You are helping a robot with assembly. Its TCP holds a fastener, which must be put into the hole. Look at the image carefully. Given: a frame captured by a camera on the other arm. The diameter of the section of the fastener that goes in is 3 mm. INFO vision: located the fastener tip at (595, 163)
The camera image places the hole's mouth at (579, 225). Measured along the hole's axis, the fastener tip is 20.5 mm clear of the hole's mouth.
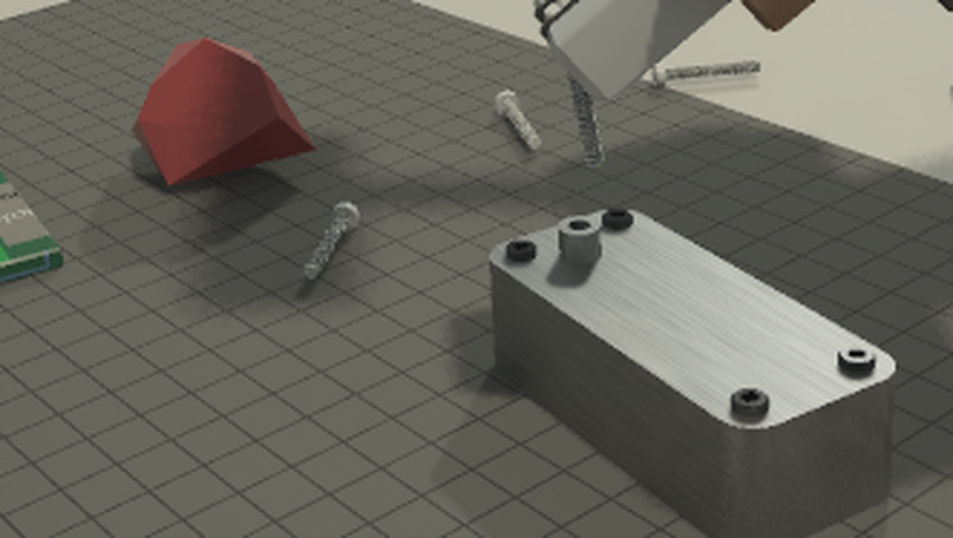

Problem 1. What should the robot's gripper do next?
Tilt the fastener's rear end 9 degrees right, pivoting on its leading end. Shift the fastener 2.8 mm left and 20.5 mm to the far side. Then guide it straight in.
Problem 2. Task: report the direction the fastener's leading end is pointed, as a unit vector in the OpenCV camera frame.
[0.23, 0.90, 0.36]
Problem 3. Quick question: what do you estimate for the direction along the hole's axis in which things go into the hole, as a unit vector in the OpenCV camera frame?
[0.07, 0.93, 0.36]
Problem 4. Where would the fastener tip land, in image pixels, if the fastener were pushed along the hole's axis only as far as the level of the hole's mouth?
(598, 283)
